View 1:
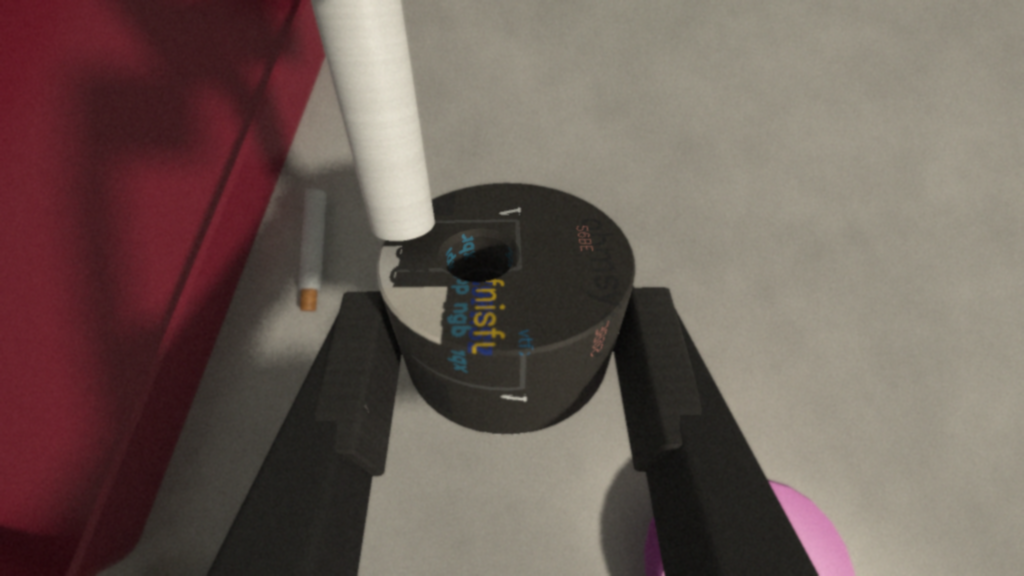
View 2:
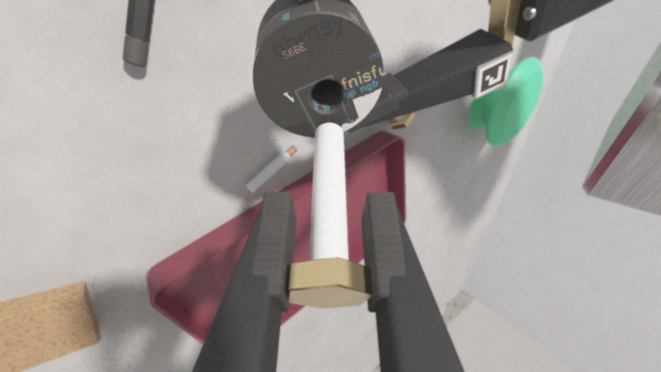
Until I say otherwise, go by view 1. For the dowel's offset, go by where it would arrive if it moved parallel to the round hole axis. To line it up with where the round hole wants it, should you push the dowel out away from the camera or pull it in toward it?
Pull in

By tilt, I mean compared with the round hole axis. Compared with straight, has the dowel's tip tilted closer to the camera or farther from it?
Closer to the camera.

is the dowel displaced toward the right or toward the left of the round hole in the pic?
toward the left

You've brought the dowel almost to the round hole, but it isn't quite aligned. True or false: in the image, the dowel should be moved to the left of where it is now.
False
